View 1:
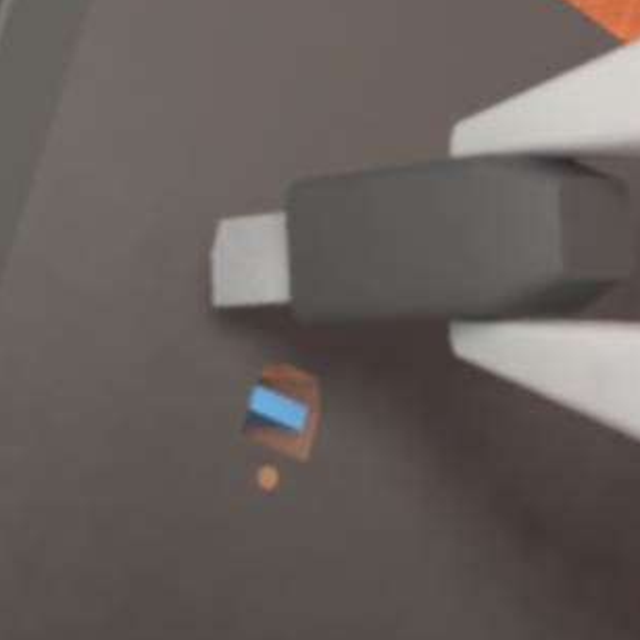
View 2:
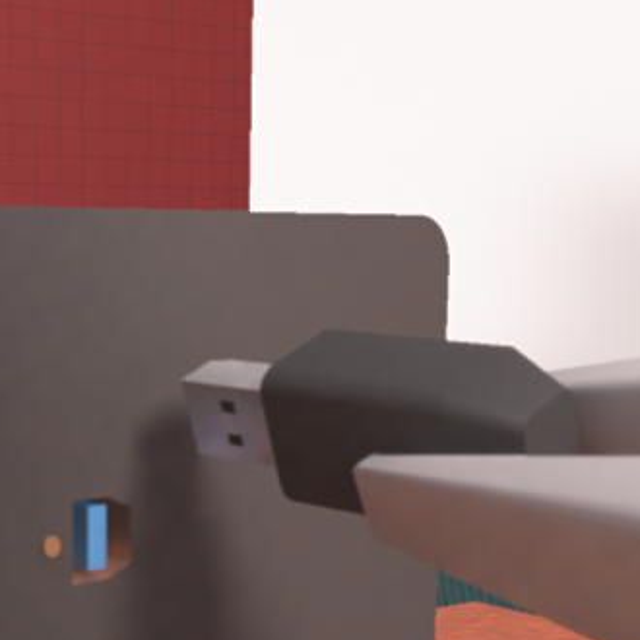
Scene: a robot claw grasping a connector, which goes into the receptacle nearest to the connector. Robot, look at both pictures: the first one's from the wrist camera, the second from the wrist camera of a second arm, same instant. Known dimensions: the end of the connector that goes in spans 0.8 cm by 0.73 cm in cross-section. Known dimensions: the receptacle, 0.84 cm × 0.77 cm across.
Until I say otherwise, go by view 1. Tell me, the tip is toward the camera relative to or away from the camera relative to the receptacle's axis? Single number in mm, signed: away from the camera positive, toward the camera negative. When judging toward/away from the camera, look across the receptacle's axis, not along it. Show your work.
View 1: tip at (245, 263), receptacle at (285, 408)
View 2: tip at (212, 400), receptacle at (102, 538)
Let g be the gap along the axis, d the offset away from view 1's camera, and s the offset downward in view 1
s ≈ -13.0 mm
In view 1 it looks -4.1 mm out along the axis: 0.65 g + 0.76 d + 0.04 s = -4.1
In view 2 it looks -15.6 mm across the axis (down is positive): 0.82 d + 0.57 s = -15.6
Solving: g = 6.2 mm, d = -10.0 mm
Final answer: -10.0
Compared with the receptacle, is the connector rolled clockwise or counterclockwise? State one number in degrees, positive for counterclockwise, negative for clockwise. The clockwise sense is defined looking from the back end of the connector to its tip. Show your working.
Across its tip, its midline runs from (243, 220) to (247, 305)
Matched to the receptacle, that would run from (254, 224) to (235, 302)
So it's rolled about 22° counterclockwise
Final answer: 22
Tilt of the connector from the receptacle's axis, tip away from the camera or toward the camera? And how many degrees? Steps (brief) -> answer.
If it were straight, the connector would be seen about 39° from end-on
It's seen about 43° from end-on
Its back end leans 43 - 39 = 4° away from the camera, so its tip points toward the camera
Final answer: 4° toward
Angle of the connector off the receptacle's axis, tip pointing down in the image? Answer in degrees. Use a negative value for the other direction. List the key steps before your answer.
Tip at (245, 263)
30 mm back along its center line: (513, 236)
If it were straight, that would be at (498, 253)
The difference has a component of 17.6 px up in the image
At about 13.35 px/mm, that's 17.6 / 13.35 = 1.3 mm
Its back end leans asin(1.3 / 30) = 2° that way, so its tip points down in the image
Final answer: 2
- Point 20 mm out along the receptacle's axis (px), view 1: (438, 416)
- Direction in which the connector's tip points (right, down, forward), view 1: [-0.71, 0.07, 0.70]
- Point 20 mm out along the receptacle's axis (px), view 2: (244, 569)
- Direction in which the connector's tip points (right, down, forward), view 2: [-0.67, -0.17, 0.72]
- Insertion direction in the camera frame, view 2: [-0.62, -0.14, 0.77]
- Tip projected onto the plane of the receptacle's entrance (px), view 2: (169, 396)
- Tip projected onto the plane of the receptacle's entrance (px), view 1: (200, 264)
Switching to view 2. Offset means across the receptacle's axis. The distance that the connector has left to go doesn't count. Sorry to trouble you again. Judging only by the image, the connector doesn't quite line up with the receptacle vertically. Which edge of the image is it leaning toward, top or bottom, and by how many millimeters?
Top, 15.2 mm
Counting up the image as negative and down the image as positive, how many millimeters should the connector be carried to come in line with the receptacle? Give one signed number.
+15.2 mm
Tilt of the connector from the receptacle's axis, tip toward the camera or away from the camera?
Toward
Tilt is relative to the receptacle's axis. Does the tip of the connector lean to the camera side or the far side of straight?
It leans to the camera side, by 4°.
